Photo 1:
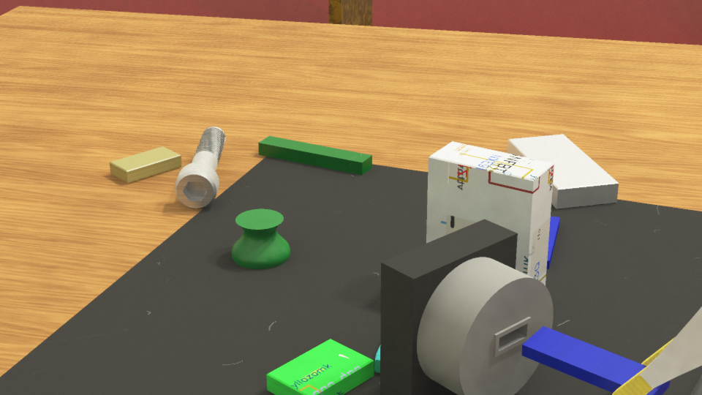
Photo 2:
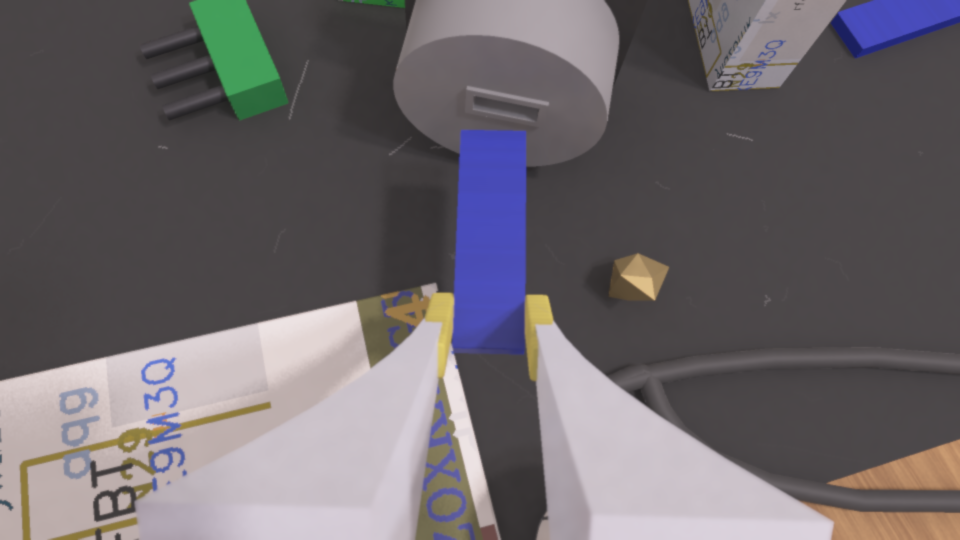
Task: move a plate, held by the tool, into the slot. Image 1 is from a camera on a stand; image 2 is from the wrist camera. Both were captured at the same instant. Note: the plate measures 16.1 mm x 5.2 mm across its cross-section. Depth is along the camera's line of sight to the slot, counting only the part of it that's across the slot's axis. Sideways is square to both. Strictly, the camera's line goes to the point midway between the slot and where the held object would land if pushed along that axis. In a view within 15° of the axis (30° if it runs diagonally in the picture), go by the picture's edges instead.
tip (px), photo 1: (532, 340)
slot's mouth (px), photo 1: (513, 337)
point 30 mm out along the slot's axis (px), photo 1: (571, 367)
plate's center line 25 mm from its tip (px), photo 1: (588, 362)
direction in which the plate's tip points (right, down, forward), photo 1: [-0.77, -0.27, 0.57]
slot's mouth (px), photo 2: (505, 109)
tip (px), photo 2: (493, 135)
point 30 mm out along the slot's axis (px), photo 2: (483, 211)
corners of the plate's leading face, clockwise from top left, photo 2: (460, 129), (526, 130), (525, 141), (461, 140)
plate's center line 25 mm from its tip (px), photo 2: (491, 227)
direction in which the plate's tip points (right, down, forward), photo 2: [0.03, -0.95, 0.32]
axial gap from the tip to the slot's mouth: 11.0 mm
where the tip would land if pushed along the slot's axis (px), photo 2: (501, 98)
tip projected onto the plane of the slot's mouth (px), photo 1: (511, 329)
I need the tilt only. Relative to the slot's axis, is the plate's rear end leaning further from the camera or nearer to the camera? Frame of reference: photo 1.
further
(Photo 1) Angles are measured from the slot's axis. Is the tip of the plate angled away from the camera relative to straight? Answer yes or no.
no
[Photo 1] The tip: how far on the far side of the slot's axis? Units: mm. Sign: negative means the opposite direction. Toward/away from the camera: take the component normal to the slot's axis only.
-3.7
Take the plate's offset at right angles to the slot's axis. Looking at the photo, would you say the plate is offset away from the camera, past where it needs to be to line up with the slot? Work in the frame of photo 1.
No
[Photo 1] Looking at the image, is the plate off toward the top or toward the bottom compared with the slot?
It's off toward the top of the image.
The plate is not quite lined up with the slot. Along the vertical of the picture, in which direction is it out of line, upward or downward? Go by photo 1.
Upward
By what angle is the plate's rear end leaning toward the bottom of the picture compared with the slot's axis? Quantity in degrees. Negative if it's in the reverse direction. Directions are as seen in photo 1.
-5
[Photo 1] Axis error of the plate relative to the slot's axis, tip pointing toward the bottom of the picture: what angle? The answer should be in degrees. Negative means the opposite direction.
5
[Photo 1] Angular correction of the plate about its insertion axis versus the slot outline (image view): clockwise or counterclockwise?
clockwise
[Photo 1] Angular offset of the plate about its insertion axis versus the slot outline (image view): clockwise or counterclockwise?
counterclockwise
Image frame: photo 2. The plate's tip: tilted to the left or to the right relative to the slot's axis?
left
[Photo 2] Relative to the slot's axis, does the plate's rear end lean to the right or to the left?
right
